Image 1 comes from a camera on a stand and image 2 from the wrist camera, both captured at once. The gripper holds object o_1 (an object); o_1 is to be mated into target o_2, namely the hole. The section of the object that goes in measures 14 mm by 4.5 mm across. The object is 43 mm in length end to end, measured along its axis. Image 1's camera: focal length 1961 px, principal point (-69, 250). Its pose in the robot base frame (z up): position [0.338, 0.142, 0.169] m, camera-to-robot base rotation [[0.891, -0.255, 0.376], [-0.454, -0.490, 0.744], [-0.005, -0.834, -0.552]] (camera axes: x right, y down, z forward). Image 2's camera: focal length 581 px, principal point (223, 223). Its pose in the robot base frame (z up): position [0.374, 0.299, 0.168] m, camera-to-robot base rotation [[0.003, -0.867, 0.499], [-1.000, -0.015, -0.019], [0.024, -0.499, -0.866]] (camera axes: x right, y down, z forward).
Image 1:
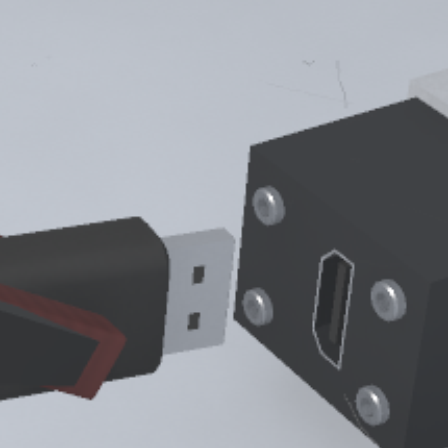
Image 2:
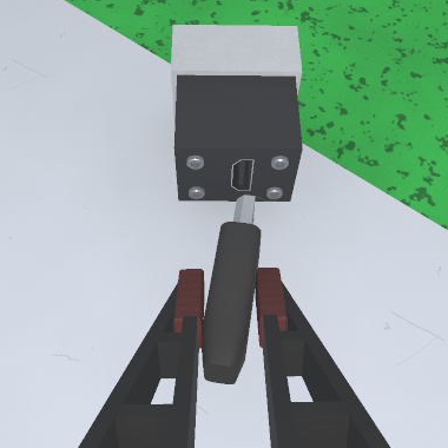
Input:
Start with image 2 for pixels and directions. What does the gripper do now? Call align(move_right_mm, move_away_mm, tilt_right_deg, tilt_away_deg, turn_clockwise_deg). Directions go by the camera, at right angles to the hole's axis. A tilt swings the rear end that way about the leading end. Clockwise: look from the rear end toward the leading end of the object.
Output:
align(-0.7, 8.9, 9, 3, 2)
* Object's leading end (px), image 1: (221, 282)
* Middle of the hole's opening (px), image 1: (331, 305)
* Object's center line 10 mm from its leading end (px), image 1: (141, 295)
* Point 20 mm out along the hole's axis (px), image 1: (192, 353)
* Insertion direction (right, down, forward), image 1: [0.88, -0.26, 0.39]
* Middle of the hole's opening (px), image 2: (241, 175)
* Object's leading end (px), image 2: (245, 210)
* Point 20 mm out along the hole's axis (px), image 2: (243, 238)
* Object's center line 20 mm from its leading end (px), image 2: (234, 279)
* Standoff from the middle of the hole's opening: 16.8 mm
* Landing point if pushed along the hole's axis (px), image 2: (243, 156)
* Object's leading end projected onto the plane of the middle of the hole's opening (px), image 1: (340, 243)
